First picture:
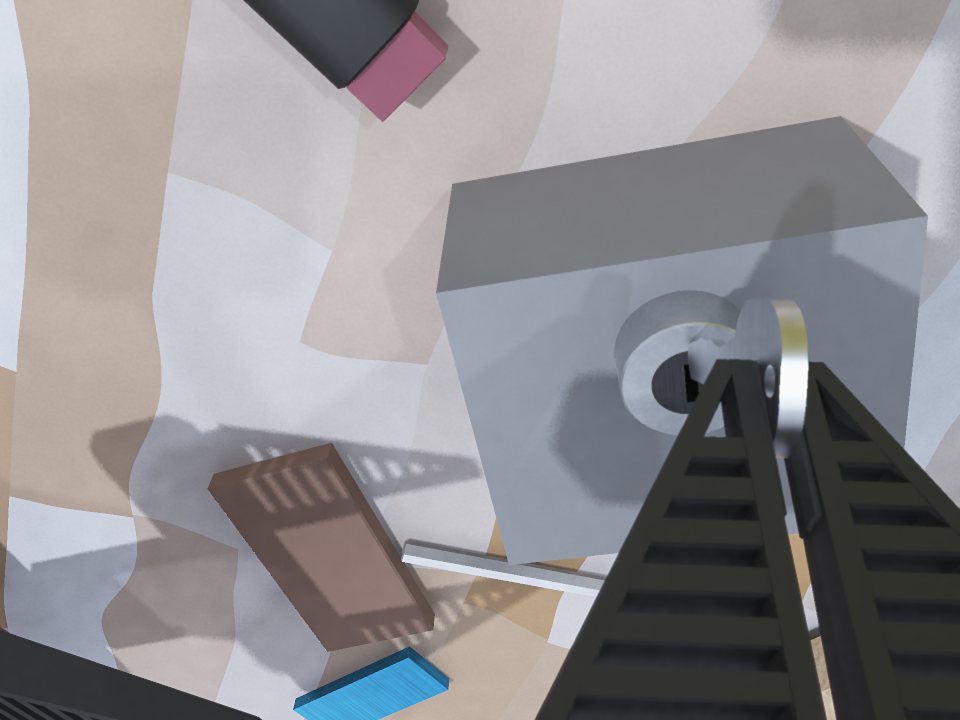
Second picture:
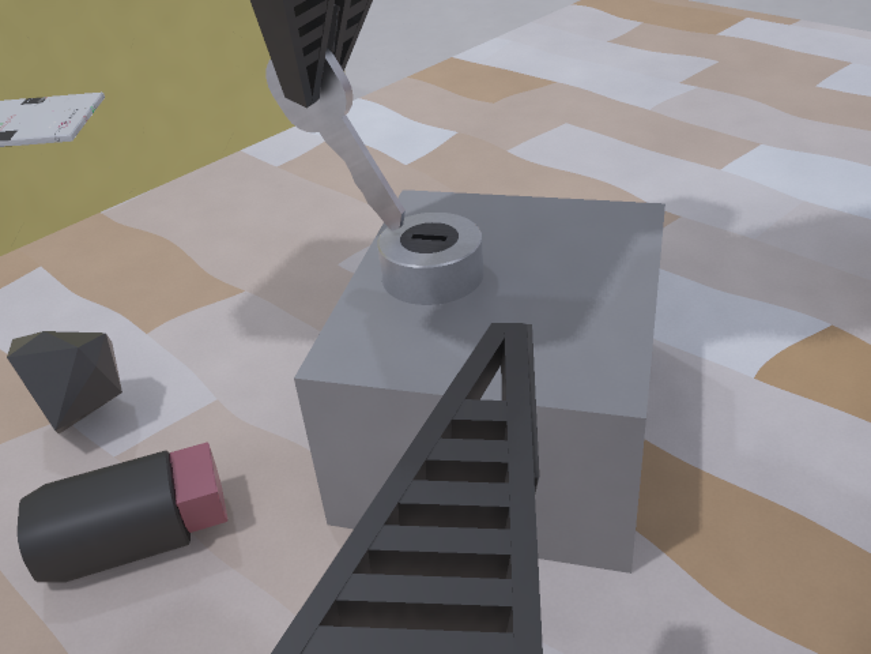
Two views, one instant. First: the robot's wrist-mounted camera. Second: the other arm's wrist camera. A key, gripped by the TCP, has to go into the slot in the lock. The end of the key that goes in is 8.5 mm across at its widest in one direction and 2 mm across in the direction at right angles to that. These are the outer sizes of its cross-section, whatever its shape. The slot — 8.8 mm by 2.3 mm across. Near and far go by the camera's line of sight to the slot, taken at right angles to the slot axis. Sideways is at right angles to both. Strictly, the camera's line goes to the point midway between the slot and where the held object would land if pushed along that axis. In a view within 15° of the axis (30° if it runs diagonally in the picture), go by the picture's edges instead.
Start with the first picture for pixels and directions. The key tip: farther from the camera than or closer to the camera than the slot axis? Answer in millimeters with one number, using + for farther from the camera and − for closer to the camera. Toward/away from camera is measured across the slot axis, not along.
-7.9

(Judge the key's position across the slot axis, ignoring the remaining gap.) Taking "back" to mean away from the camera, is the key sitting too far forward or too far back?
too far forward

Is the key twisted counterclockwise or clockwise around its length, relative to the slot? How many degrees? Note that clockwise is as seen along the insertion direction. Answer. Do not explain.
Clockwise, 12°

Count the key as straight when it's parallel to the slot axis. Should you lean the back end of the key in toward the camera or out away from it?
away

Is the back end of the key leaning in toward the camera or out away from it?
toward
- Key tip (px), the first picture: (693, 352)
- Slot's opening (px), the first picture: (691, 382)
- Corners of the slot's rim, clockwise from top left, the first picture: (683, 364), (696, 362), (699, 400), (686, 402)
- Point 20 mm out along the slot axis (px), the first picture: (711, 457)
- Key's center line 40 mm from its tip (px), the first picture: (767, 376)
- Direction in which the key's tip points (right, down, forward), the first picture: [0.01, -0.08, 1.00]
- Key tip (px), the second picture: (397, 228)
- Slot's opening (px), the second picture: (429, 237)
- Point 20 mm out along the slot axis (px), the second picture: (422, 163)
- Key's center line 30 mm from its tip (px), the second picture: (331, 121)
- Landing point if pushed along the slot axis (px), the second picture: (398, 234)
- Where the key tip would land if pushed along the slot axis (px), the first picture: (692, 346)

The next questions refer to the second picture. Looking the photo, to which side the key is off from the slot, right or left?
Left
